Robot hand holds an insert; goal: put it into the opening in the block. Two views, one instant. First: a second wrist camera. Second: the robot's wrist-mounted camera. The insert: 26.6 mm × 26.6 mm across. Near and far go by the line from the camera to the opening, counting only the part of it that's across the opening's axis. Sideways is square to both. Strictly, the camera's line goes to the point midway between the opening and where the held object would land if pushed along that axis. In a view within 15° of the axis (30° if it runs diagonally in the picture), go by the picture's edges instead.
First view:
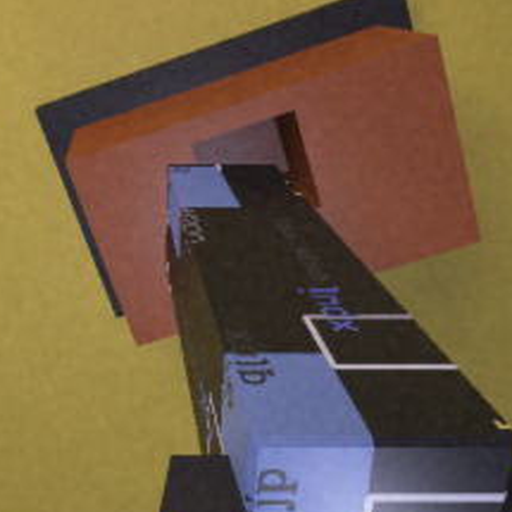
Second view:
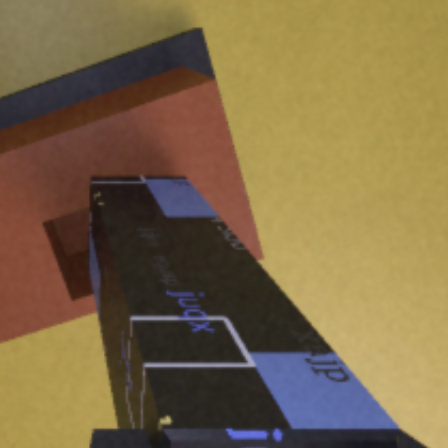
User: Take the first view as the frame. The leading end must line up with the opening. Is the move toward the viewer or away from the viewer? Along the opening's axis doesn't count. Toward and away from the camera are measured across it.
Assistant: Toward
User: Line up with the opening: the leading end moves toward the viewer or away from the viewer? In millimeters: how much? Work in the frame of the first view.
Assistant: Toward, 3 mm
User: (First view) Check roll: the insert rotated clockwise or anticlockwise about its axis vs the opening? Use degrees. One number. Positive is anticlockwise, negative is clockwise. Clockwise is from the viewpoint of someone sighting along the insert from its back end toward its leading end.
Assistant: -20
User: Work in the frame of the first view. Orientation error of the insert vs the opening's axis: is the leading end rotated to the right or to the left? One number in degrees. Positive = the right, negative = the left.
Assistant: -1
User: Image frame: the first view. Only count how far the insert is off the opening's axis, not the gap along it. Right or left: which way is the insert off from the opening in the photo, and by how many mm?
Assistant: Left, 13 mm
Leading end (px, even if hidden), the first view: (218, 212)
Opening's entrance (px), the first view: (256, 176)
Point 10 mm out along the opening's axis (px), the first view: (265, 188)
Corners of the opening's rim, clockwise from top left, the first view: (190, 144), (294, 109), (321, 206), (221, 238)
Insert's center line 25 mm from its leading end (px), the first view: (235, 251)
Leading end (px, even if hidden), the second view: (135, 219)
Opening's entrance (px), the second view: (100, 248)
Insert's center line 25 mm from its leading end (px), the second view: (151, 255)
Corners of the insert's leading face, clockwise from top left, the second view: (92, 177), (181, 177), (175, 259), (90, 259)
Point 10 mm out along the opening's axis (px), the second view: (104, 262)
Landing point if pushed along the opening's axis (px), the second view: (134, 218)
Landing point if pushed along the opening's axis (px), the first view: (217, 211)
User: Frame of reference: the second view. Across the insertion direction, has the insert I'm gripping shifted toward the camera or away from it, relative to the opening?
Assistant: It has shifted toward the camera.
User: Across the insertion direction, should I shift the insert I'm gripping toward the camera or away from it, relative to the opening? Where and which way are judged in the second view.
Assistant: I should shift it away from the camera.
